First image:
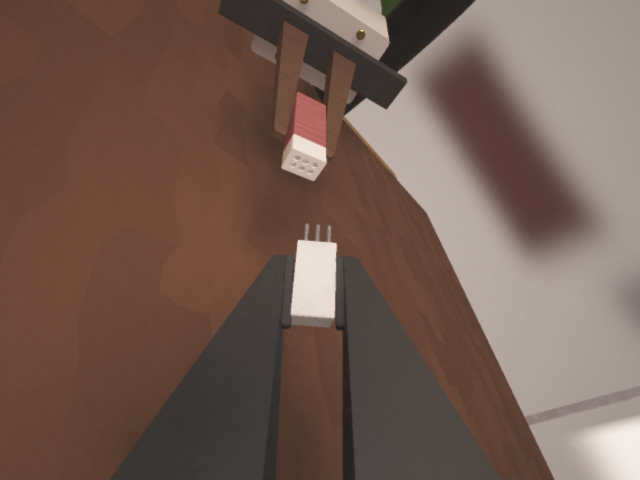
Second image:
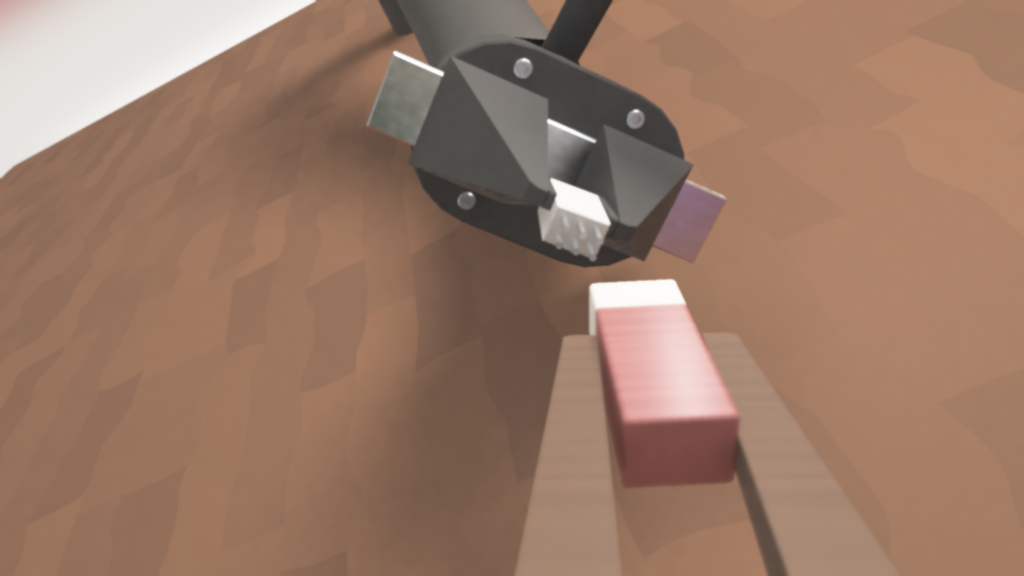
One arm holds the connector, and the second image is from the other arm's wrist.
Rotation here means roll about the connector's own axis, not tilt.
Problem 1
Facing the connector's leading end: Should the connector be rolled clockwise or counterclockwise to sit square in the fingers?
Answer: clockwise

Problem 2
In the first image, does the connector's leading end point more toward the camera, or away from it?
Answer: away

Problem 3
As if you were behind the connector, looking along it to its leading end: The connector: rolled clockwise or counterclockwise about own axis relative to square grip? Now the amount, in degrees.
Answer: clockwise, 2.9°
